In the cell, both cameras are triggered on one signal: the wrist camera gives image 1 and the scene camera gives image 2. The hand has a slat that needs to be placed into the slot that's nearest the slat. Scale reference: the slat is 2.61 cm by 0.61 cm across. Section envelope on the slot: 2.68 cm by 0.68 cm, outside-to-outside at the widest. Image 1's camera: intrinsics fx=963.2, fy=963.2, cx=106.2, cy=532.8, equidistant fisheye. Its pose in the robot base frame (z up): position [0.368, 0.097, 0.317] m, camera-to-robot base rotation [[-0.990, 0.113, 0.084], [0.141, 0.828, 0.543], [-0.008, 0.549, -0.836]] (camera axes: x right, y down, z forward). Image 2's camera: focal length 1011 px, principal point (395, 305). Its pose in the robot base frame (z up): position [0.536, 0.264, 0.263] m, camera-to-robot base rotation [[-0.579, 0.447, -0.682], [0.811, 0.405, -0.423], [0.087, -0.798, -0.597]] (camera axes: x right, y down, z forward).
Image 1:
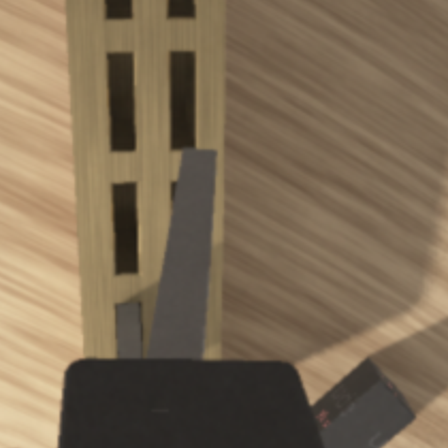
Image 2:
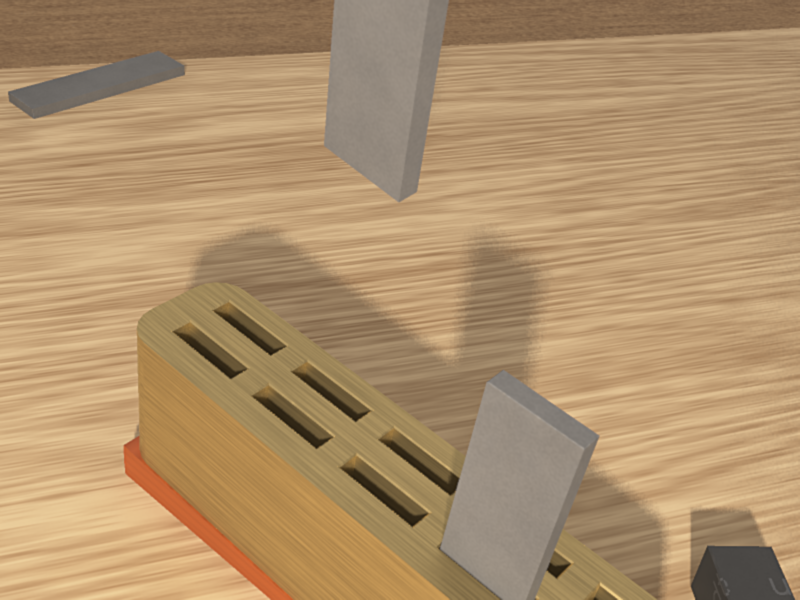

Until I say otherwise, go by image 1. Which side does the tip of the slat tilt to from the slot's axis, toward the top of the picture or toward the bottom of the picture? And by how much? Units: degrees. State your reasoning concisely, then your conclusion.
Tip at (197, 214)
30 mm back along its center line: (188, 287)
If it were straight, that would be at (212, 276)
The difference has a component of 12.1 px toward the bottom of the picture
At about 5.87 px/mm, that's 12.1 / 5.87 = 2.1 mm
Its tail end leans asin(2.1 / 30) = 4° that way, so its tip points toward the top of the picture
=> 4° up
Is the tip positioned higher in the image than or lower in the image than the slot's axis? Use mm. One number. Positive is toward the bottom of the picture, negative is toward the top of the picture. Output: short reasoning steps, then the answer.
Tip at (197, 214), slot at (183, 101)
Gap along the axis ≈ 80.0 mm
Pushed straight in, it lands at (172, 118)
Its miss has a component of 16.7 px toward the bottom of the picture
Scale that way ≈ 3.68 px/mm
Offset = 16.7 / 3.68 = 4.5 mm
=> 4.5
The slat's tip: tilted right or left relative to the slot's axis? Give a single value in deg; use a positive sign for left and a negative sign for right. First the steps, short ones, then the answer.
Tip at (197, 214)
30 mm back along its center line: (188, 287)
If it were straight, that would be at (212, 276)
The difference has a component of 22.5 px left
At about 6.4 px/mm, that's 22.5 / 6.4 = 3.5 mm
Its tail end leans asin(3.5 / 30) = 7° that way, so its tip points right
=> -7
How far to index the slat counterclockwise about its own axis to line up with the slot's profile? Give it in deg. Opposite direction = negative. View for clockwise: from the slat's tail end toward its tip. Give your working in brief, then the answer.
Across its tip, its midline runs from (180, 213) to (213, 216)
Matched to the slot, that would run from (180, 214) to (213, 215)
So it's rolled about 2° clockwise
=> 2
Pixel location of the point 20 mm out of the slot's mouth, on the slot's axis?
(189, 118)
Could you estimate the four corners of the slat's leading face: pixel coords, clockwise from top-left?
(182, 147), (217, 149), (209, 278), (177, 276)
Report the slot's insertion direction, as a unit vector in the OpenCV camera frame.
[0.01, -0.61, 0.79]
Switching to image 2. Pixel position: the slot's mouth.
(330, 389)
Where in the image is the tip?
(369, 169)
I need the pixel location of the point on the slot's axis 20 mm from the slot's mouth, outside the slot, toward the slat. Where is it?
(338, 339)
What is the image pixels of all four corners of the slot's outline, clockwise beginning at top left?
(291, 370), (307, 360), (371, 409), (355, 420)
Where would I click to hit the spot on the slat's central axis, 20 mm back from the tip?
(377, 100)
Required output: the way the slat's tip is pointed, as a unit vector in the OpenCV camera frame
[-0.11, 0.67, 0.73]
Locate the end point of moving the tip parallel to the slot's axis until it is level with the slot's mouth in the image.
(334, 402)
